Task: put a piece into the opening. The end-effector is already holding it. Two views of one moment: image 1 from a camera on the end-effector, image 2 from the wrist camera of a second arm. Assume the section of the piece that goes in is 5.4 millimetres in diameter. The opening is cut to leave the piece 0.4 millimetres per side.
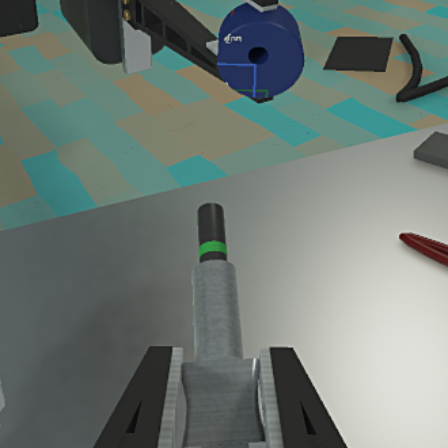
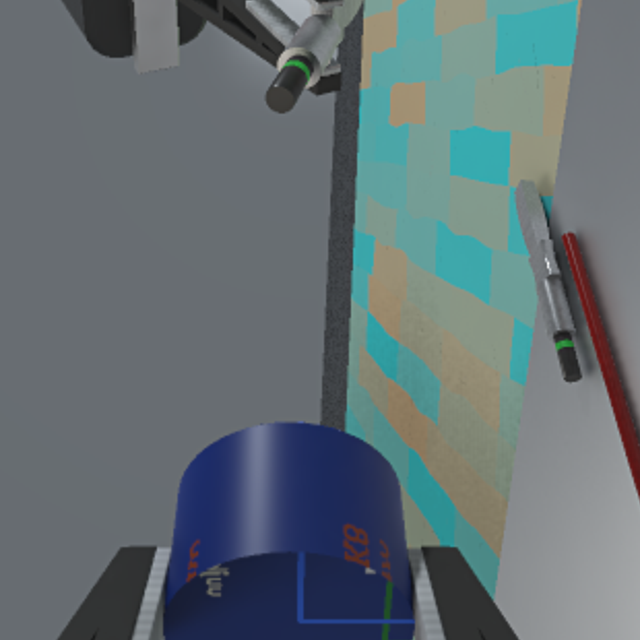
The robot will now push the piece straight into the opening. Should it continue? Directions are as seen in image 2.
No. Swing the piece's rear end 15 degrees left and 5 degrees toward the camera, pivoting on its tip. Move the piece 0.6 mm right and 11.6 mm away from the camera. Then slide it straight in.
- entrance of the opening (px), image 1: [258, 55]
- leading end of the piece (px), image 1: [210, 210]
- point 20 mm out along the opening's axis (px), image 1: [260, 90]
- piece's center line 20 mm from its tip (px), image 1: [216, 304]
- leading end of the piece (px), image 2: [279, 99]
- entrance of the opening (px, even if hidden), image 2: [273, 491]
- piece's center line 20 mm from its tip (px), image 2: [307, 54]
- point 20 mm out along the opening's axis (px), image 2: [276, 362]
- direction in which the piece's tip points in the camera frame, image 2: [-0.24, 0.40, -0.89]
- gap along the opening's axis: 68.7 mm
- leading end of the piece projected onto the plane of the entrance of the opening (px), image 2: [270, 423]
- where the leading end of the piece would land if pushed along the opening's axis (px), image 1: [219, 54]

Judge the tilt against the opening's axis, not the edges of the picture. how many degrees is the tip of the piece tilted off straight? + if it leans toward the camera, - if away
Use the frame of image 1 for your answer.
+15°
